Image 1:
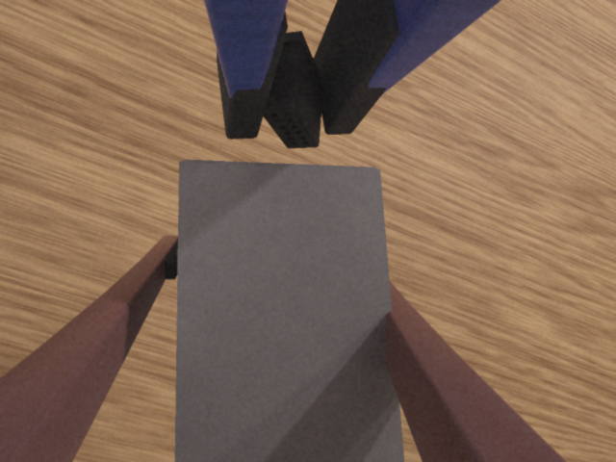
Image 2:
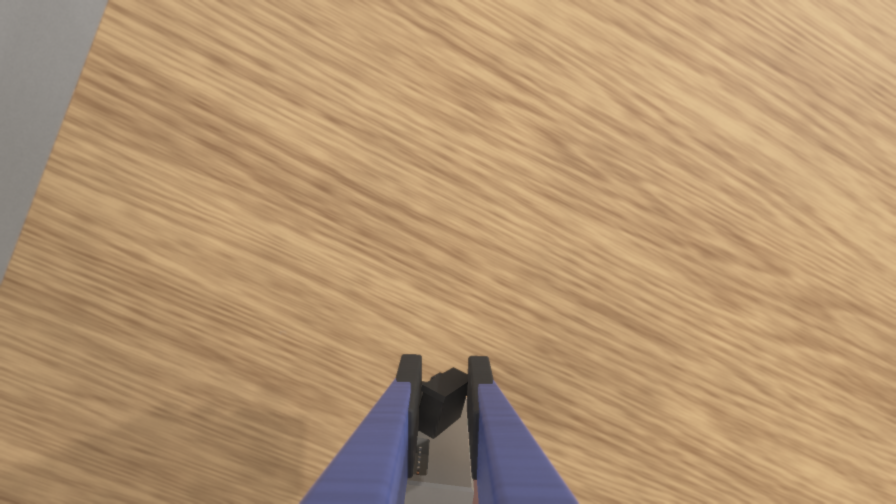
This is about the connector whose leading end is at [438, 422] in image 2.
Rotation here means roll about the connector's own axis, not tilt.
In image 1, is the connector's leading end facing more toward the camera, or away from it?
Toward
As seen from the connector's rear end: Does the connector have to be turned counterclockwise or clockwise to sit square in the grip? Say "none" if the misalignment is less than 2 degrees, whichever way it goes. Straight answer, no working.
Counterclockwise
